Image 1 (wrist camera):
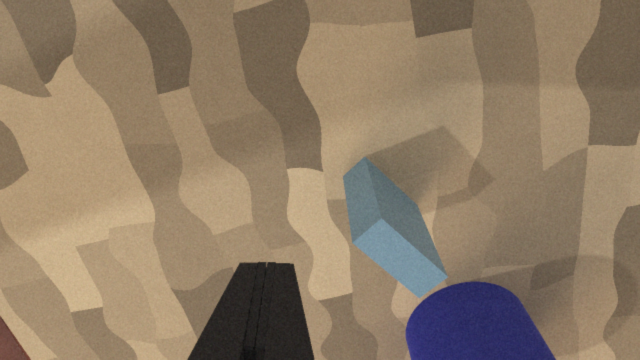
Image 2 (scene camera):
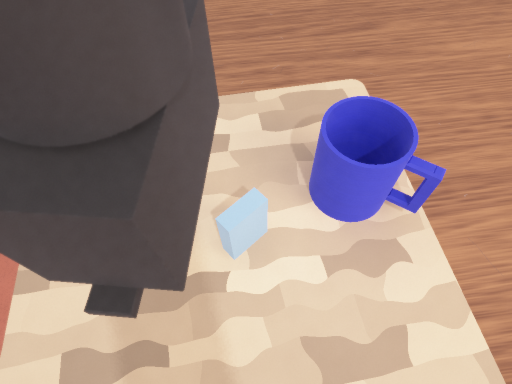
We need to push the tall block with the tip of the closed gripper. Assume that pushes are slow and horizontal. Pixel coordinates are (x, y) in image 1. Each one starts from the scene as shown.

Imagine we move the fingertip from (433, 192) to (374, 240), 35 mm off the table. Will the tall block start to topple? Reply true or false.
true

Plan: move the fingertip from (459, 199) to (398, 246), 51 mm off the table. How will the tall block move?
It starts to tip over.
